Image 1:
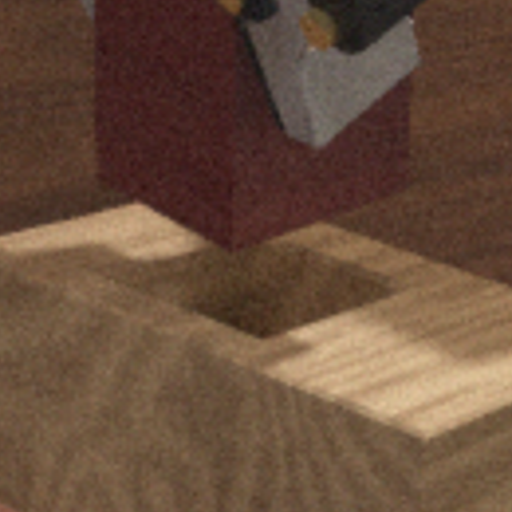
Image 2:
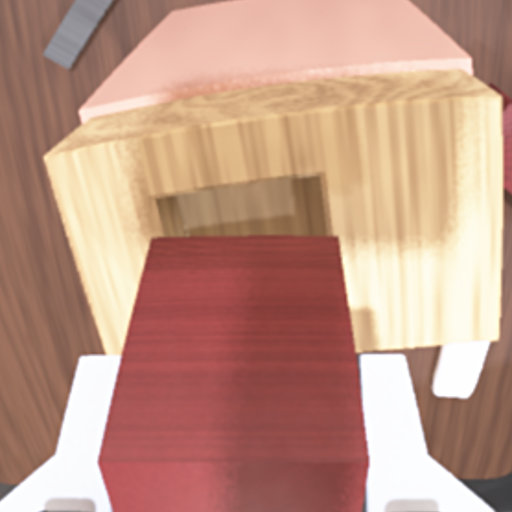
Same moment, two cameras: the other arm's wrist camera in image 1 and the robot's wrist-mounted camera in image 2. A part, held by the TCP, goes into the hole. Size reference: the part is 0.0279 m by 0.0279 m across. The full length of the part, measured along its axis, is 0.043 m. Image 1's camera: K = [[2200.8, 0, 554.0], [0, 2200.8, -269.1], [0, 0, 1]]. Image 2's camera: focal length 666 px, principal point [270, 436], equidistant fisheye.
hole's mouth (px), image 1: [254, 278]
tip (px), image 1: [252, 184]
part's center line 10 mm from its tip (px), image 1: [253, 110]
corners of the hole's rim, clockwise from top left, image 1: [96, 270], [247, 229], [408, 286], [262, 335]
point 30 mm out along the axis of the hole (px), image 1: [279, 49]
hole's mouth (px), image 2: [249, 262]
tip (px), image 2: [246, 309]
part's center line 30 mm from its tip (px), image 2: [240, 451]
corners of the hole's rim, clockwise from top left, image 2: [154, 200], [320, 177], [337, 321], [188, 337]
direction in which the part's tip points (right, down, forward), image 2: [0.00, -0.75, 0.66]
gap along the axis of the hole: 12.8 mm
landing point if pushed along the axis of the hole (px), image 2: [251, 274]
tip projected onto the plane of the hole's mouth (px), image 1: [241, 282]

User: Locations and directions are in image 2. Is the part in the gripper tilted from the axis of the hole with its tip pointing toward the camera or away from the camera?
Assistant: toward

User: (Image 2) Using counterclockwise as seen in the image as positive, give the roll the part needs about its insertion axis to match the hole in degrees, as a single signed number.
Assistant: 8.7

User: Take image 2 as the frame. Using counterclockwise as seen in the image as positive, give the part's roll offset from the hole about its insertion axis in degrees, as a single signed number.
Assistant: -8.7

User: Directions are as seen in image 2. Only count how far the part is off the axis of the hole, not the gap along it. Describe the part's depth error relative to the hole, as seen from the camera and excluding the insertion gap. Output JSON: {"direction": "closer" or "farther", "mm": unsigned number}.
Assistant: {"direction": "farther", "mm": 2.3}

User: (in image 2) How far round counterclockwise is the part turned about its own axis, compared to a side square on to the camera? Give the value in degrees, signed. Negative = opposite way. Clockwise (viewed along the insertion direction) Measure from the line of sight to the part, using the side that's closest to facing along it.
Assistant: 3.4

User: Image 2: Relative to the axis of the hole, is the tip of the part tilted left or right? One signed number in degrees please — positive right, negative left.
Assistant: -3.5

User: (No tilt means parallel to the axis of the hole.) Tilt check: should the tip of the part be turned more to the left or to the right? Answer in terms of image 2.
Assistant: right
